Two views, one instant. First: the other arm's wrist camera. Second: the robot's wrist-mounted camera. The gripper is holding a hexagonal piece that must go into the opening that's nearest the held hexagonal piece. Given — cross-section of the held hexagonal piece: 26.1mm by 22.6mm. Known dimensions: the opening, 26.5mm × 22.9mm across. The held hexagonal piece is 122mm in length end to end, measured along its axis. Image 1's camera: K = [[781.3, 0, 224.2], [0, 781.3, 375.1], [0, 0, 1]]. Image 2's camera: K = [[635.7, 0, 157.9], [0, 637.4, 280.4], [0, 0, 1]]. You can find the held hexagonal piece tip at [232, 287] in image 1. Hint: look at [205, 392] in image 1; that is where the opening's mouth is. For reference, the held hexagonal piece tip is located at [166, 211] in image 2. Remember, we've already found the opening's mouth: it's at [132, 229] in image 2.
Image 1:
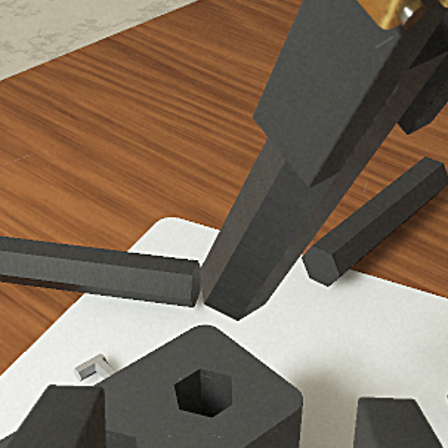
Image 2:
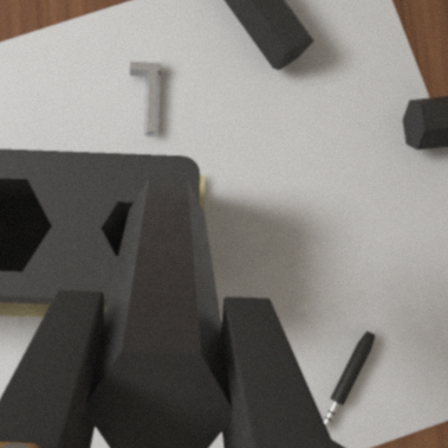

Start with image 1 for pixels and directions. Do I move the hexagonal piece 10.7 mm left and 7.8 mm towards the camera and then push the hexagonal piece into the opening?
Not yet. Tilt the hexagonal piece's rear end 16.4° left and 22.4° away from the camera, pivoting on its bottom. Then make that move, and guide it straight in.
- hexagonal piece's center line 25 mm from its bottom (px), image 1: [254, 251]
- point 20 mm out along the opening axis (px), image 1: [204, 355]
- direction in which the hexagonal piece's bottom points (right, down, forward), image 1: [-0.28, 0.37, 0.89]
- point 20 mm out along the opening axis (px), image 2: [131, 220]
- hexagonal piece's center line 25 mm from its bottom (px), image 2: [166, 233]
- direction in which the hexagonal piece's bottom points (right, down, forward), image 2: [0.02, -0.38, 0.92]
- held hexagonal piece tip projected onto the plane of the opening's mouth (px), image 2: [164, 232]
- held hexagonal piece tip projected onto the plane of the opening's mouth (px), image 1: [233, 377]

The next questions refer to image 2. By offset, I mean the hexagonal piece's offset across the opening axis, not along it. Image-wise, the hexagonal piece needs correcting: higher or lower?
Higher
